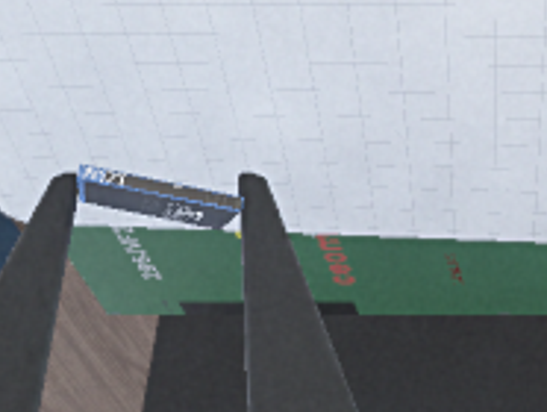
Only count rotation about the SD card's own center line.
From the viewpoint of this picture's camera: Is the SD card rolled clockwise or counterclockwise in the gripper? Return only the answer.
Clockwise
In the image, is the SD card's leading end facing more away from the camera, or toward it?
Away
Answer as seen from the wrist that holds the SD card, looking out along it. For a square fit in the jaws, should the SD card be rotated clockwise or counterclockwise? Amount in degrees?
Counterclockwise, 11°
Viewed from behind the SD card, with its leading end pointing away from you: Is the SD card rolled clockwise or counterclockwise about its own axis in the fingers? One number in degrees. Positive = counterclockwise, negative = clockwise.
-11
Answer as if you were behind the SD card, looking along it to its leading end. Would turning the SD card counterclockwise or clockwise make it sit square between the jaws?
Counterclockwise
